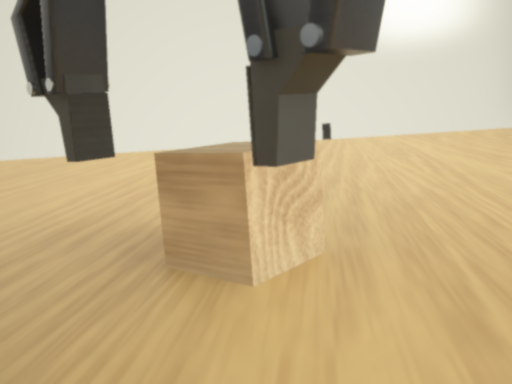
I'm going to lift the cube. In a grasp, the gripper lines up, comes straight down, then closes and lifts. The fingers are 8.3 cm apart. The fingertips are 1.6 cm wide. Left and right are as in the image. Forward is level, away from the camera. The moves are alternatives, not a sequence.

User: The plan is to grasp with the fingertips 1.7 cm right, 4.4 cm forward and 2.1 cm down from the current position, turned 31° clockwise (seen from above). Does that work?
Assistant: No.

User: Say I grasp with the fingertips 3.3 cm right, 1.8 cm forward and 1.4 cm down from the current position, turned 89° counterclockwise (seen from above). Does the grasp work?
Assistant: Yes.

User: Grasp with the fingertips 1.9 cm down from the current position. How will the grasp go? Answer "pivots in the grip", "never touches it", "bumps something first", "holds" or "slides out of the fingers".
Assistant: never touches it

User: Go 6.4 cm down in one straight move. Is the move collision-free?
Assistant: No.

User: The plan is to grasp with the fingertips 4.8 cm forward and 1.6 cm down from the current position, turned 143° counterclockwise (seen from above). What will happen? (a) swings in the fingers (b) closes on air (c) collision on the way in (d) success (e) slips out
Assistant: c

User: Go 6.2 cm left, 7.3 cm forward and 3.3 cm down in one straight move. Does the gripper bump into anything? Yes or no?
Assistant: Yes

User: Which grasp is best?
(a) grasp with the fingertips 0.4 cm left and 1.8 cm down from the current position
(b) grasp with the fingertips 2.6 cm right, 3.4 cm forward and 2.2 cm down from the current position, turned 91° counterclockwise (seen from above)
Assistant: (b)

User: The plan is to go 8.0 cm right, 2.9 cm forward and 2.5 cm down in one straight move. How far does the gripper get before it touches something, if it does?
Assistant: About 3.6 cm
